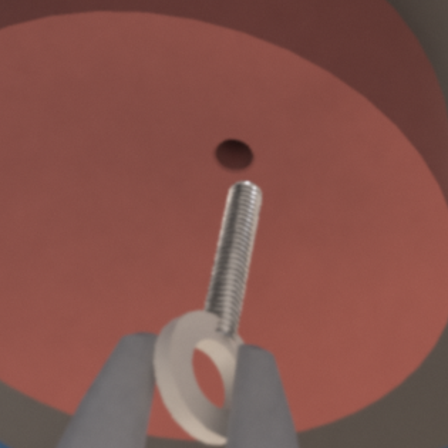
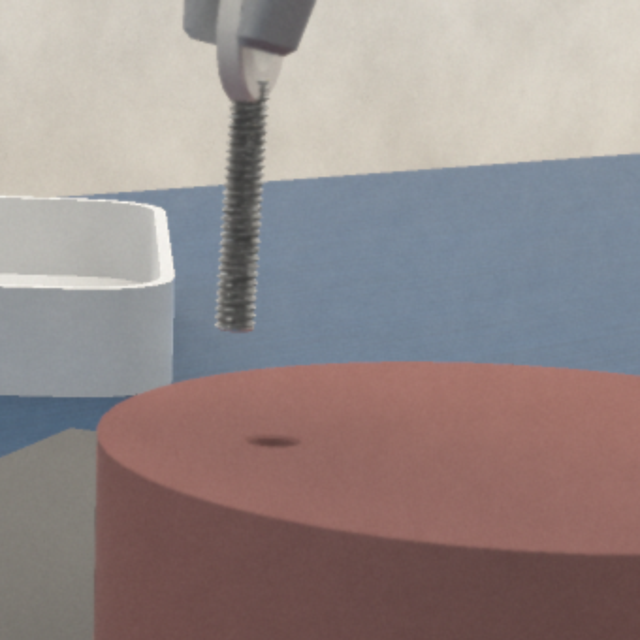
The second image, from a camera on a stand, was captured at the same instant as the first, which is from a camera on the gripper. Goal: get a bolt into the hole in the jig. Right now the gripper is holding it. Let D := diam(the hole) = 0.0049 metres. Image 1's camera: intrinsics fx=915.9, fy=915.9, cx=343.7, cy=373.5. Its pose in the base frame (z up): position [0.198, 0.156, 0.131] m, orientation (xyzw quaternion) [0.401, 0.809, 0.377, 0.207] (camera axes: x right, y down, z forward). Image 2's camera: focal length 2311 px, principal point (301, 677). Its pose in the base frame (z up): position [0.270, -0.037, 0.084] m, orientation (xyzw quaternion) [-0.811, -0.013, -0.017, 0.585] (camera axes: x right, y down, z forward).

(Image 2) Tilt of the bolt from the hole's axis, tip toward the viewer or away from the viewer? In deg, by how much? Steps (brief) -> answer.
If it were straight, the bolt would be seen about 80° from end-on
It's seen about 79° from end-on
Its back end leans 80 - 79 = 1° toward the viewer, so its tip points away from the viewer
So: 1° away
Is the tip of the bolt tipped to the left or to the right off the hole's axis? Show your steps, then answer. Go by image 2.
Tip at (234, 328)
20 mm back along its center line: (248, 118)
If it were straight, that would be at (241, 117)
The difference has a component of 6.4 px to the right
At about 10.6 px/mm, that's 6.4 / 10.6 = 0.6 mm
Its back end leans asin(0.6 / 20) = 2° that way, so its tip points to the left
So: Left
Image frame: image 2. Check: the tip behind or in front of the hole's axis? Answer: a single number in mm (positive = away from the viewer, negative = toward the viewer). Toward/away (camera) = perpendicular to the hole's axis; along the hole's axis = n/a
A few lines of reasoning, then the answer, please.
Image 2: tip at (234, 328), hole at (273, 440)
Image 1: tip at (246, 192), hole at (234, 156)
Let g be the gap along the axis, d the offset away from image 2's camera, and s the offset to the right in image 2
s ≈ -4.2 mm
In image 2 it looks 10.7 mm out along the axis: 0.98 g + 0.22 d = 10.7
In image 1 it looks 2.1 mm across the axis (right is positive): 0.92 d - 0.38 s = 2.1
Solving: g = 10.8 mm, d = 0.5 mm
So: 0.5
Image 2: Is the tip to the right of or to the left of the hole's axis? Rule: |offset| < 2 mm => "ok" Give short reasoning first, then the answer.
Tip at (234, 328), hole at (273, 440)
Gap along the axis ≈ 10.8 mm
Pushed straight in, it lands at (230, 437)
Its miss has a component of 42.4 px to the left
Scale that way ≈ 10.15 px/mm
Offset = 42.4 / 10.15 = 4.2 mm
So: Left
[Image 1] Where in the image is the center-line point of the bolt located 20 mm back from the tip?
(221, 317)
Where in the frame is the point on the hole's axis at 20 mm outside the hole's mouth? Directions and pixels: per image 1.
(215, 264)
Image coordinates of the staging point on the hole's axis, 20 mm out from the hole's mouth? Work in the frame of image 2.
(281, 235)
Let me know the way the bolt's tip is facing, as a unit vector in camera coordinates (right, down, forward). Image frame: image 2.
[-0.07, 0.94, 0.33]
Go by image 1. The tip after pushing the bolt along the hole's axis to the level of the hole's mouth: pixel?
(254, 137)
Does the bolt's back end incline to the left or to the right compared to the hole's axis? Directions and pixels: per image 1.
Left
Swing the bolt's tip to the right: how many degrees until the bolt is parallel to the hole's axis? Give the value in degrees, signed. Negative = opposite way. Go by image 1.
-2
